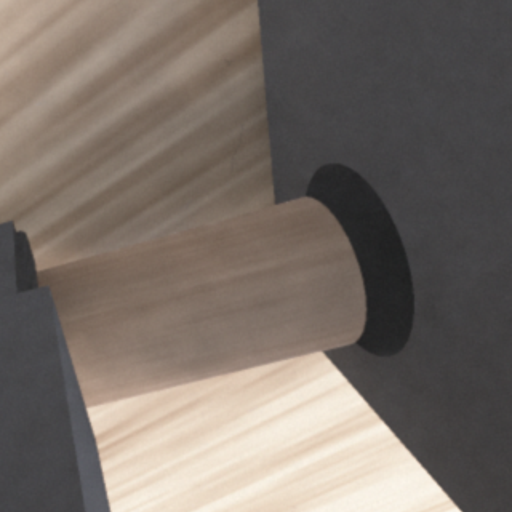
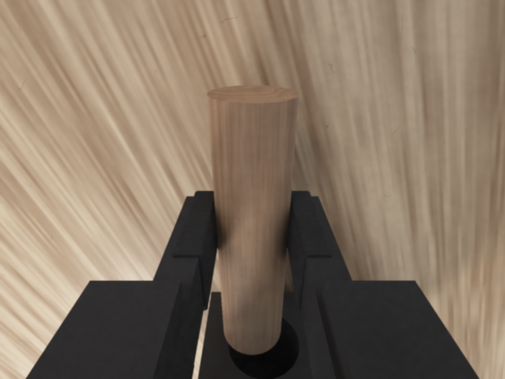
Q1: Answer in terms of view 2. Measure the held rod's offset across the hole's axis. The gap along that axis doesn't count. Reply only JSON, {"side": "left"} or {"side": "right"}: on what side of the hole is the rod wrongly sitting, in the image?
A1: {"side": "left"}
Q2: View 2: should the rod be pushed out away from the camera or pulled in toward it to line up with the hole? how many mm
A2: pulled in toward the camera, 6.8 mm
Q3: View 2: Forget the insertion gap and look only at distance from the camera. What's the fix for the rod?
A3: Move it toward the camera.
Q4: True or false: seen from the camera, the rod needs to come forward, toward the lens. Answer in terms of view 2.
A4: True
